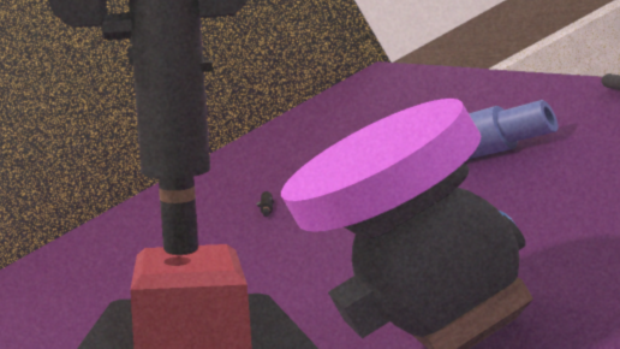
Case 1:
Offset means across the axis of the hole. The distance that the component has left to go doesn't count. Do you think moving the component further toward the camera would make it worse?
Yes

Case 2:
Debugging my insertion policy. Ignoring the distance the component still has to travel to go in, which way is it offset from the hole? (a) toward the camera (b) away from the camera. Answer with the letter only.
a

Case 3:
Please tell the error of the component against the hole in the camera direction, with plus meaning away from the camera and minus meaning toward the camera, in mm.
-29.6 mm

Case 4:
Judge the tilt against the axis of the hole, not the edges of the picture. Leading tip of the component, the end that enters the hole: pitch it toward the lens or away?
Toward the lens
